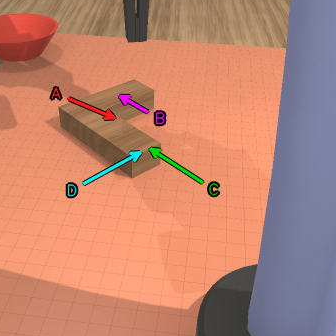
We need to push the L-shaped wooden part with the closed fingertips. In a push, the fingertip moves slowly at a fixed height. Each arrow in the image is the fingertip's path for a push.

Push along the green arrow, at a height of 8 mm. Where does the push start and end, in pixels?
From (201, 182) to (151, 149)

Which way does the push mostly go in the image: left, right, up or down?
left

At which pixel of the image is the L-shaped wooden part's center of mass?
(112, 122)

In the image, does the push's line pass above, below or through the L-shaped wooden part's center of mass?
Through it

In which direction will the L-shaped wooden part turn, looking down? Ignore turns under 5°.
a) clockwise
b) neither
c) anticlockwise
b
